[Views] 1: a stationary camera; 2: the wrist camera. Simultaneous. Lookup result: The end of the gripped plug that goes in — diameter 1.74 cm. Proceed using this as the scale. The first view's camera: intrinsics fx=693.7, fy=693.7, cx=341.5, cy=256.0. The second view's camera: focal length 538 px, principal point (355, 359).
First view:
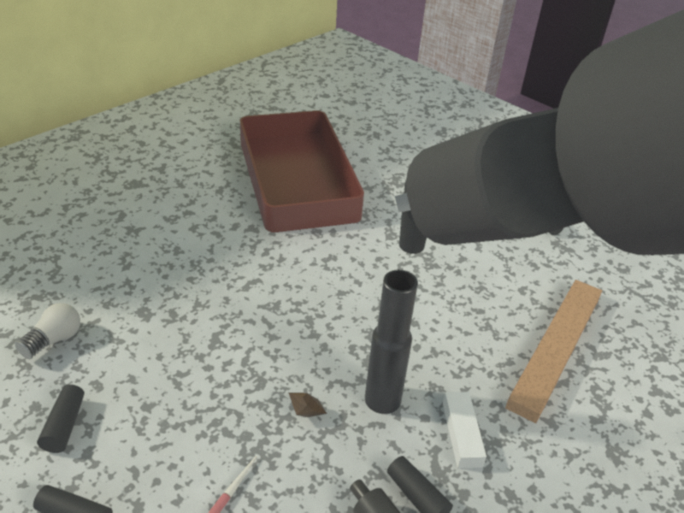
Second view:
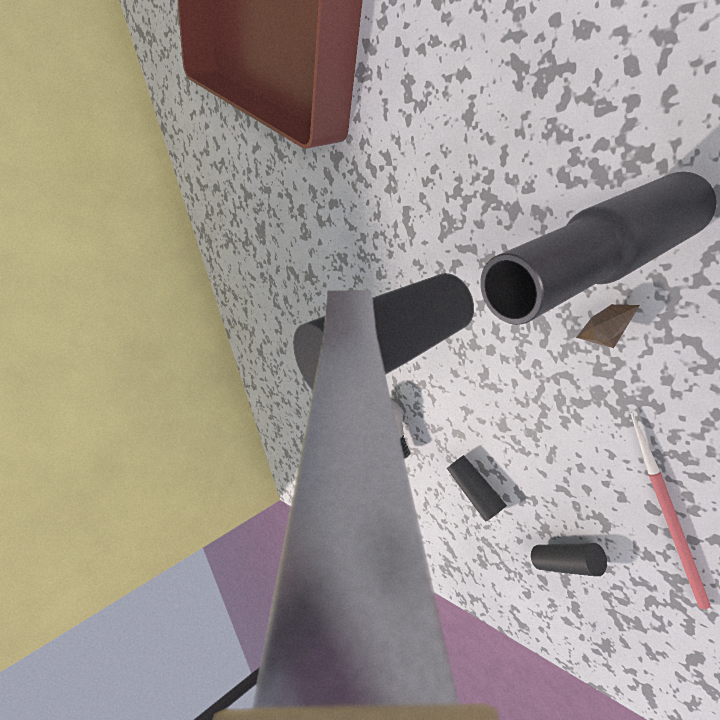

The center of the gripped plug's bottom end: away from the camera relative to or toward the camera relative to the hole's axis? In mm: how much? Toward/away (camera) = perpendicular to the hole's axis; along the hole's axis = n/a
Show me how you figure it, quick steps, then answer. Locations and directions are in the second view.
The second view: tip at (450, 301), hole at (509, 290)
The first view: tip at (411, 245), hole at (400, 280)
Let g be the gap along the axis, d the offset away from the second view's camera, and s the offset downward in the second view
s ≈ -4.2 mm
In the second view it looks 14.4 mm out along the axis: 0.63 g + 0.77 d + 0.02 s = 14.4
In the first view it looks 3.3 mm across the axis (right is positive): -0.97 d - 0.24 s = 3.3
Solving: g = 25.9 mm, d = -2.4 mm
Answer: 2.4 mm toward
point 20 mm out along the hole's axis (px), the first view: (404, 255)
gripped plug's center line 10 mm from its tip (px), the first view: (413, 232)
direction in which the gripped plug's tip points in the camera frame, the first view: [-0.06, 0.76, 0.65]
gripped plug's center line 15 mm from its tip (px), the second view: (410, 320)
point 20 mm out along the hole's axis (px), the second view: (465, 312)
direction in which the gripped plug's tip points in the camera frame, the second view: [0.75, -0.37, 0.55]
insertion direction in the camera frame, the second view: [0.75, -0.37, 0.55]
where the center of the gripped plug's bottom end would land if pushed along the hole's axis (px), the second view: (509, 274)
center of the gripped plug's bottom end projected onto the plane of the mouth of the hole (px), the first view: (406, 277)
